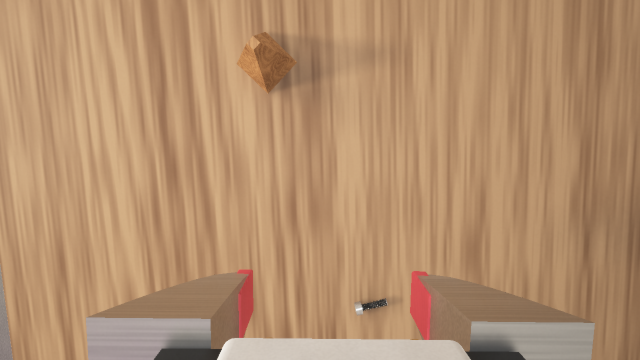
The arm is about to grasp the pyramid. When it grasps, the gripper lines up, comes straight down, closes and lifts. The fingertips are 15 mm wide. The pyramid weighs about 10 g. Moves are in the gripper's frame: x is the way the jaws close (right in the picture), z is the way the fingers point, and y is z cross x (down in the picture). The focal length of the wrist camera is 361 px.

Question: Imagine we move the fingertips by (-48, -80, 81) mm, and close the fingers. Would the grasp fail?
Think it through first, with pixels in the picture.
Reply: Open fingertips: (196, 104) and (301, 106)
Their height above the table: 32 mm
Way in: clear.
Between the pads: nothing. They close 14 mm to the side of it.
Answer: Yes

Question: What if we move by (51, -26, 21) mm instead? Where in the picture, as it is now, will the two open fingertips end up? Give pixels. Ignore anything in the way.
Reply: (373, 217) and (512, 219)

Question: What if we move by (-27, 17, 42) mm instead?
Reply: (215, 287) and (337, 288)

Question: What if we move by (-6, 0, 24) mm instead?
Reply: (250, 269) and (385, 270)
